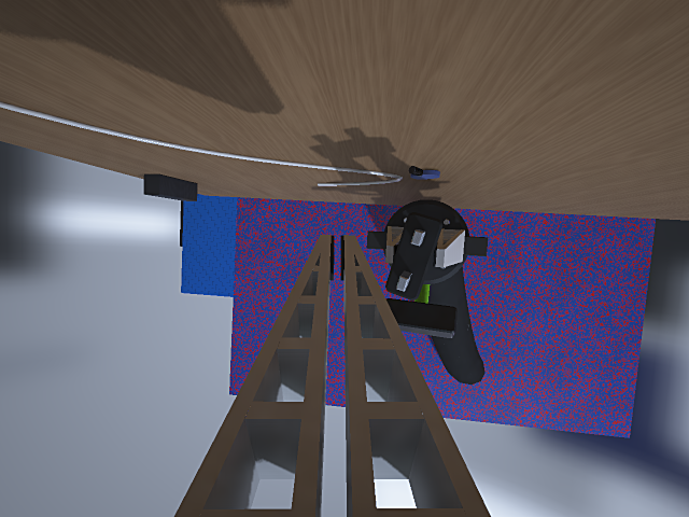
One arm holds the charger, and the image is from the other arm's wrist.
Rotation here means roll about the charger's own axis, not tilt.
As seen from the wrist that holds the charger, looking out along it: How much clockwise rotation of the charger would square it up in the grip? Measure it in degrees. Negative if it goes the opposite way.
14
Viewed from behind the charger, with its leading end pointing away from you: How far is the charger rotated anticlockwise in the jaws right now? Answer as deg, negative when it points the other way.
14
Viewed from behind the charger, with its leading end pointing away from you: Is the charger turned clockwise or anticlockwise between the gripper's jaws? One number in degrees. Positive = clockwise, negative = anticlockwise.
-14
